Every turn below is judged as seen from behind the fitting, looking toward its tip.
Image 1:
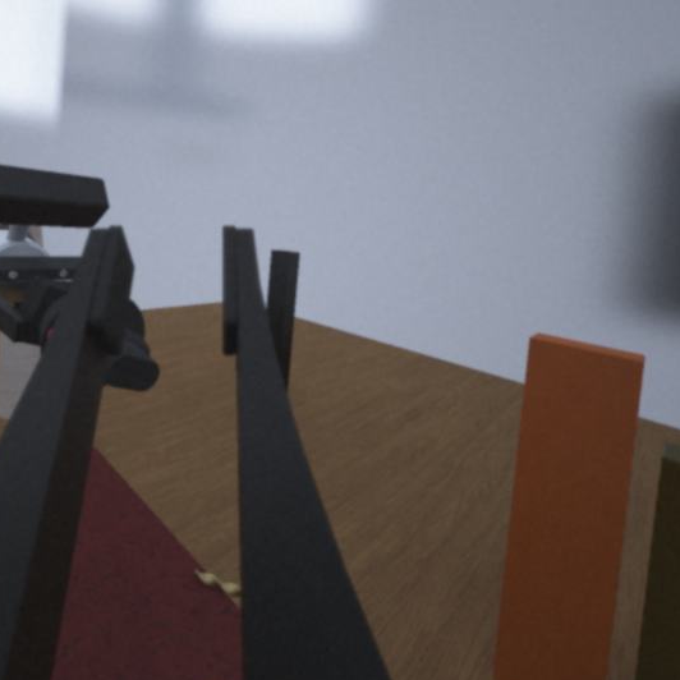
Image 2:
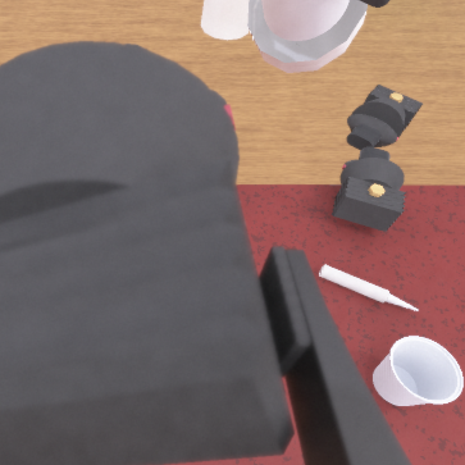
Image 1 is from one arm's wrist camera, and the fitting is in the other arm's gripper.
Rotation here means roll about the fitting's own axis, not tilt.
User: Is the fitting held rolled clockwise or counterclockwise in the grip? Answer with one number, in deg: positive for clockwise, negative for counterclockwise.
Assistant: -21
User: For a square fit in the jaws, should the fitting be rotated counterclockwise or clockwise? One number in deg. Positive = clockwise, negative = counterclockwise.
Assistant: 21
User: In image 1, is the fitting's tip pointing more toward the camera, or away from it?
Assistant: Toward
